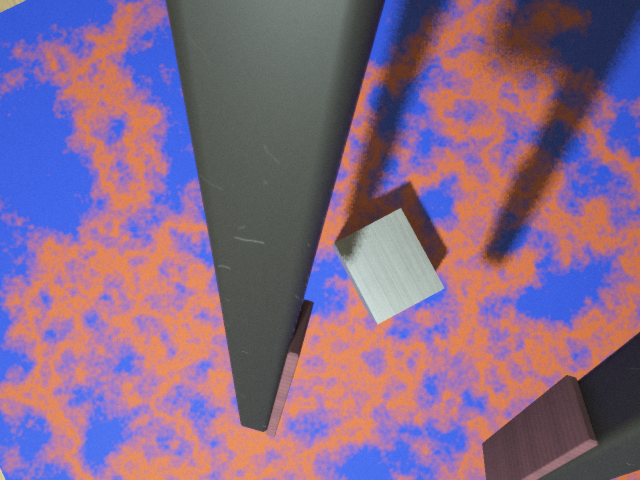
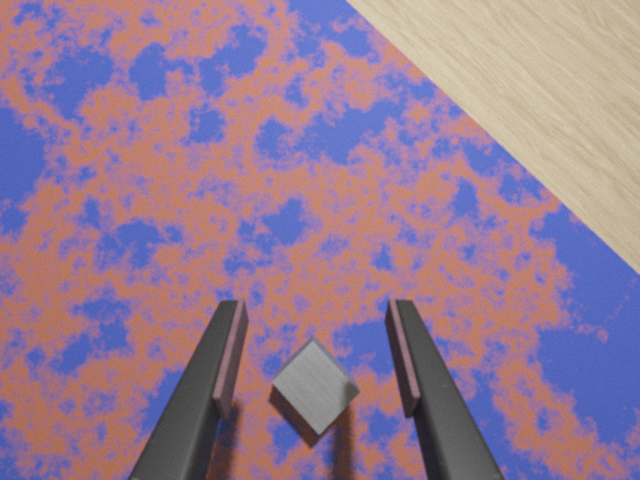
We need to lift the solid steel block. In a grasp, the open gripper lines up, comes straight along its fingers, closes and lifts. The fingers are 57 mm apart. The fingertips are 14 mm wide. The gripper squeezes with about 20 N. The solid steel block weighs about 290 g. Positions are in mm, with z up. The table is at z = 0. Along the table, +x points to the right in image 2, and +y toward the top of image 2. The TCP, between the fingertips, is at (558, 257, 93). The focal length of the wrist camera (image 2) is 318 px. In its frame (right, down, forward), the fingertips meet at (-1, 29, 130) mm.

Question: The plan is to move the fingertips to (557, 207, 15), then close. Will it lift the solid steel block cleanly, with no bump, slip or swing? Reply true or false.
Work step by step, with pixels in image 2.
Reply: Open fingertips: (270, 381) and (361, 380)
Their height above the table: 15 mm
Way in: clear.
The fingers overlap it by 25 mm from their tips.
Width at the pads: 51 mm
Once gripped, the pads press on it head-on.
Weight: about 290 g
Center of mass: (315, 380)
The pads can hold that.
Answer: true

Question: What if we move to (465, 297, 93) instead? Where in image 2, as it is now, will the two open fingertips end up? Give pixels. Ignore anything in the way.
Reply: (32, 213) and (167, 213)

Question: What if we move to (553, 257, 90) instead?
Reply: (237, 309) and (373, 308)
